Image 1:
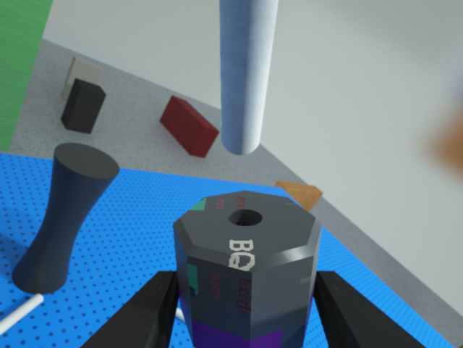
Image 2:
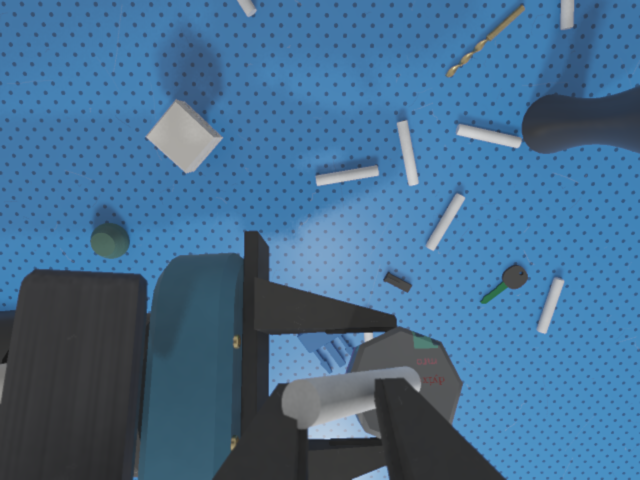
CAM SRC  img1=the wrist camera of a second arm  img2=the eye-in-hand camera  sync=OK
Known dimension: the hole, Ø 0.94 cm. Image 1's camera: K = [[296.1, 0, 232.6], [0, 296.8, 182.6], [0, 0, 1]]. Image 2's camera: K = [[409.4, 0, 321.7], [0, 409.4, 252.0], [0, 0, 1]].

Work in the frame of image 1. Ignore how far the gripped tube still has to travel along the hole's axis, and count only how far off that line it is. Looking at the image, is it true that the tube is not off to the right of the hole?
Yes

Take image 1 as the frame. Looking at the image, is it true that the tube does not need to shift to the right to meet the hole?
No

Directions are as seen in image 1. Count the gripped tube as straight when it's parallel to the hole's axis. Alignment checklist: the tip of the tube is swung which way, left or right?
left

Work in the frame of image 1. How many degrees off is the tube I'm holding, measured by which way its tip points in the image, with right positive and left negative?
-2°

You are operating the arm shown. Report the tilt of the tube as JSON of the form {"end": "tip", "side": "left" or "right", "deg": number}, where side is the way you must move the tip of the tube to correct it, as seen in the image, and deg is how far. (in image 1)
{"end": "tip", "side": "right", "deg": 2}

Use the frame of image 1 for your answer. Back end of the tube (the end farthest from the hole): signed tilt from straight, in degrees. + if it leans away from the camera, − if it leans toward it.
-33°

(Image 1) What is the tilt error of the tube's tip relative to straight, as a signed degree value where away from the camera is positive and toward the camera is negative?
+33°

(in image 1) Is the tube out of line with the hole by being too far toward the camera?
Yes

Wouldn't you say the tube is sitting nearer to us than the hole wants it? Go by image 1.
Yes

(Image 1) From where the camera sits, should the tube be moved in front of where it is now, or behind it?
behind
